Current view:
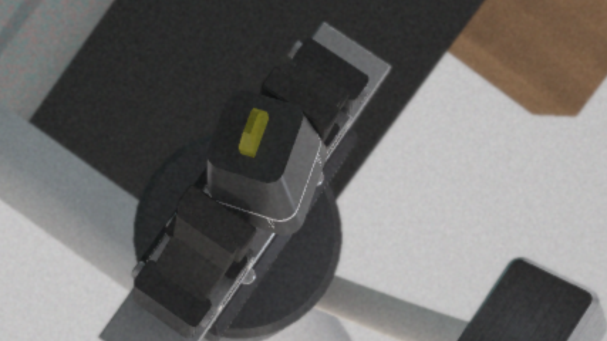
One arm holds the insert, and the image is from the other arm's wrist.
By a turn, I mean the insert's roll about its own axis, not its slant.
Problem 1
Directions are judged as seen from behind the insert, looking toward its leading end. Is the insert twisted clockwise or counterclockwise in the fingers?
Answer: clockwise

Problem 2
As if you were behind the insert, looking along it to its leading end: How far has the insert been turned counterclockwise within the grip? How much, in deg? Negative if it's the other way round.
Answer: -15

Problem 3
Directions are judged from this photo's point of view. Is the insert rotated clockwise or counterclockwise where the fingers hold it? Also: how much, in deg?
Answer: counterclockwise, 15°
